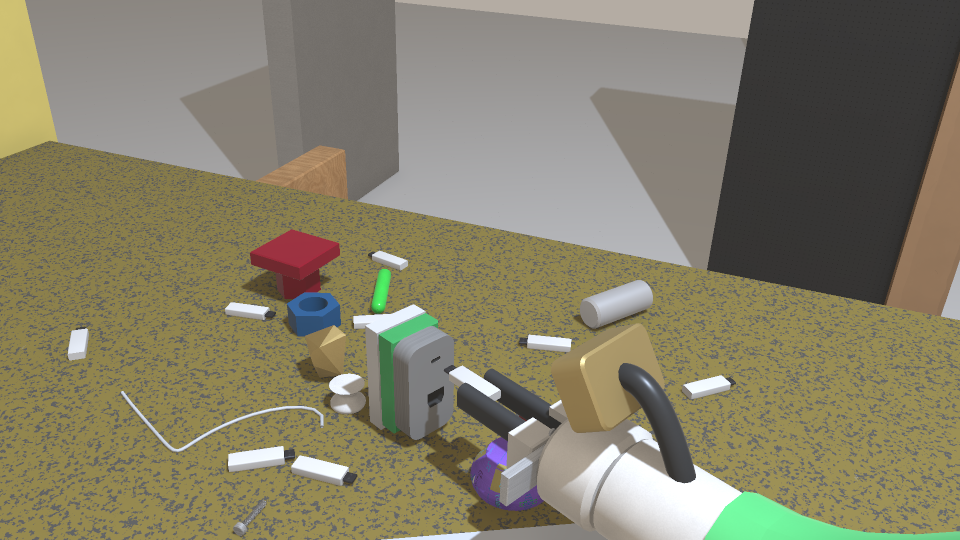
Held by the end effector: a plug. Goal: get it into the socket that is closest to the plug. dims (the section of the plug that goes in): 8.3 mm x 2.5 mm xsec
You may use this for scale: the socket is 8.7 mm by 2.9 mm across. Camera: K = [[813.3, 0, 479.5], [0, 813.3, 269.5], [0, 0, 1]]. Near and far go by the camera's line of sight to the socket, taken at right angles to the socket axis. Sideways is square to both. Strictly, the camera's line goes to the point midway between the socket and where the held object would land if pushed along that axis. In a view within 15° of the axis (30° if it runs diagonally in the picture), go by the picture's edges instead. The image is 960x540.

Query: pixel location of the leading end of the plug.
(448, 368)
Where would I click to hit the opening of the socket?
(435, 359)
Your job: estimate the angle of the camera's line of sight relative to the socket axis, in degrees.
52°
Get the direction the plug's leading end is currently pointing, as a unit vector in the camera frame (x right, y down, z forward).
[-0.69, -0.36, 0.63]
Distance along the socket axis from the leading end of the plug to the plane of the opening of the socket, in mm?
12.5 mm
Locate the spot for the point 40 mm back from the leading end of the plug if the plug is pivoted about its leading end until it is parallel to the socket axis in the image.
(491, 395)
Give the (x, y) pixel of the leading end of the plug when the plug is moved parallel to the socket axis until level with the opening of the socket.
(435, 359)
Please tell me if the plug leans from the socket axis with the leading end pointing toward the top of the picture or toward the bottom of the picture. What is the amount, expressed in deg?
0°
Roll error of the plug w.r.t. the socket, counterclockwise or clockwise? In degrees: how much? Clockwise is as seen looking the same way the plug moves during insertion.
Hard to tell from this view: probably between 8° clockwise and 22° counterclockwise. A closer look or another angle would help.
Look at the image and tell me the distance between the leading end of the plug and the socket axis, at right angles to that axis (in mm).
0.2 mm
